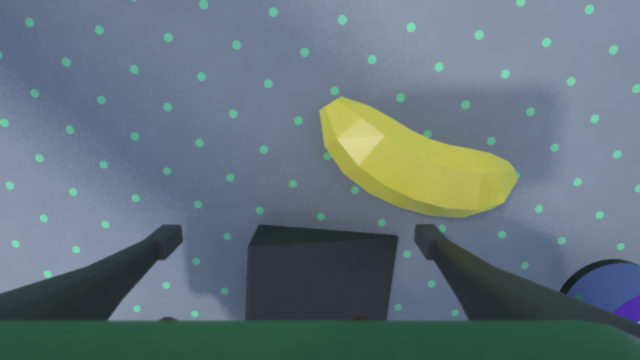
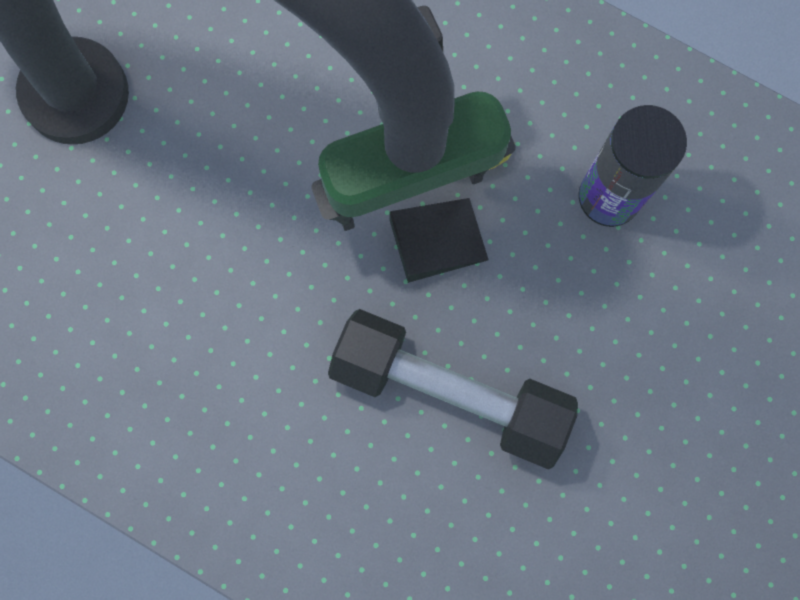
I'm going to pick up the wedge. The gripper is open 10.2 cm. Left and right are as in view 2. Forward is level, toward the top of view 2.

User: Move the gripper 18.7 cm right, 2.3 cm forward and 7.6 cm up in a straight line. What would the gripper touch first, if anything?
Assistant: The can
